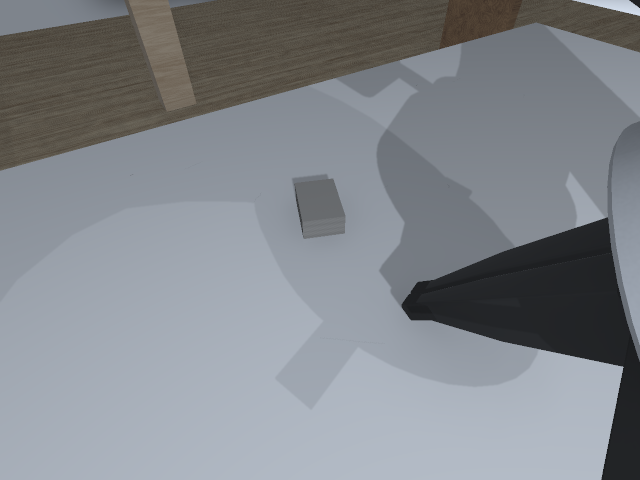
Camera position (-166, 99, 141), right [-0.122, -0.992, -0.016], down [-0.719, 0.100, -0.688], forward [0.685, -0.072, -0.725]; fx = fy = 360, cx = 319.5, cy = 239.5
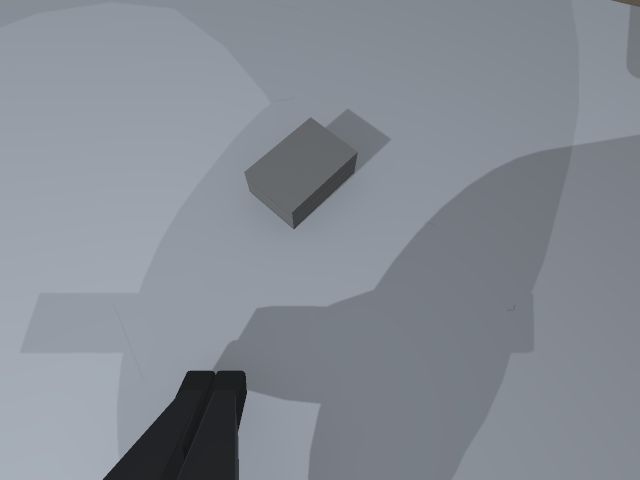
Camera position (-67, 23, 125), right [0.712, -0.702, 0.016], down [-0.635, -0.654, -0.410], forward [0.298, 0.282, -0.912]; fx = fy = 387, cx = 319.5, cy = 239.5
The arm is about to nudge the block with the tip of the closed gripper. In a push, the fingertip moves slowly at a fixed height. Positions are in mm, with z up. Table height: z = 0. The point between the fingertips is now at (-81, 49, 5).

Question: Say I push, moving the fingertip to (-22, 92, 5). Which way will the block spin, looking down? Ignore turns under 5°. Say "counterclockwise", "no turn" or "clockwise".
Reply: clockwise
